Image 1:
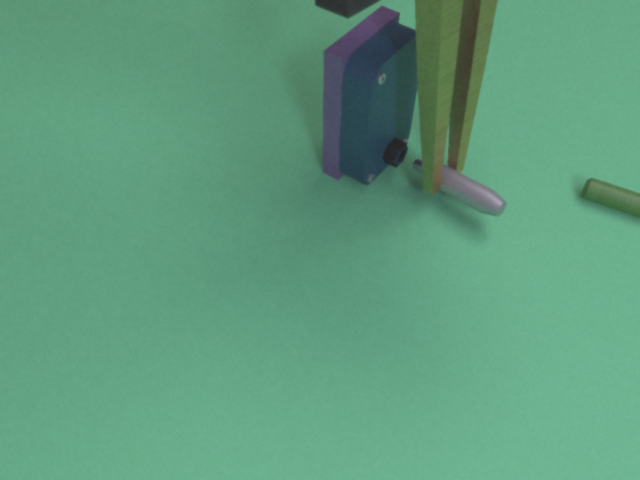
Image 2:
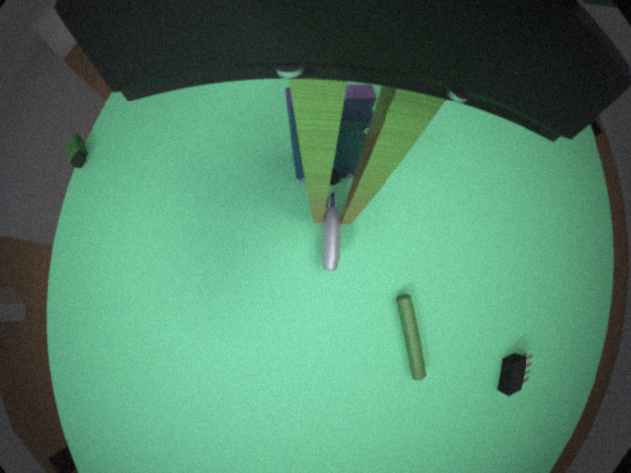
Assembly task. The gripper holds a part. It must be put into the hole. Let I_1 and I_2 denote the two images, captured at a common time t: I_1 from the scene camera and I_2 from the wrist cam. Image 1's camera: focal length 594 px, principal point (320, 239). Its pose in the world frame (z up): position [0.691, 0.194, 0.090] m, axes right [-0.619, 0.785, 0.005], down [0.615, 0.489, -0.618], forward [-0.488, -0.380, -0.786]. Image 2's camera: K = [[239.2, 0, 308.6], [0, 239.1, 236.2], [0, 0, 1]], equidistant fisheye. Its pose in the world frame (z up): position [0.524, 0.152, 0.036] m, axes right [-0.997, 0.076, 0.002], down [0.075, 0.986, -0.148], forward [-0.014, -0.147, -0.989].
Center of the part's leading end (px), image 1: (415, 163)
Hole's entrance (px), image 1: (401, 155)
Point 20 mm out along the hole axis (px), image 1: (438, 174)
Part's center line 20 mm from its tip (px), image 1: (449, 181)
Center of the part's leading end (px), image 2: (332, 194)
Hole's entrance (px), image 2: (330, 183)
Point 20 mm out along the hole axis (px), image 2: (334, 213)
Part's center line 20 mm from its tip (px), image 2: (332, 224)
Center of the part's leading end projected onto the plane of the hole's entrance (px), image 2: (331, 183)
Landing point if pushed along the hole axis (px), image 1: (401, 156)
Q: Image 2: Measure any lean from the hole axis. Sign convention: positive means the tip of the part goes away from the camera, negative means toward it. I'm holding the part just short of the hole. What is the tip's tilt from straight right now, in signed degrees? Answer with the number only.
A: 8.4
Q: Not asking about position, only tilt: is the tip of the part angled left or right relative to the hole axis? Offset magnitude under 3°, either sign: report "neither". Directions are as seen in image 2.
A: Right
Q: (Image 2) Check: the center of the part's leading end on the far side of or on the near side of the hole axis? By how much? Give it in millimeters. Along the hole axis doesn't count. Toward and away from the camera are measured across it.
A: 1 mm to the far side
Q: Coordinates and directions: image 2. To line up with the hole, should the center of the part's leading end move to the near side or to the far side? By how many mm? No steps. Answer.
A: 1 mm to the near side
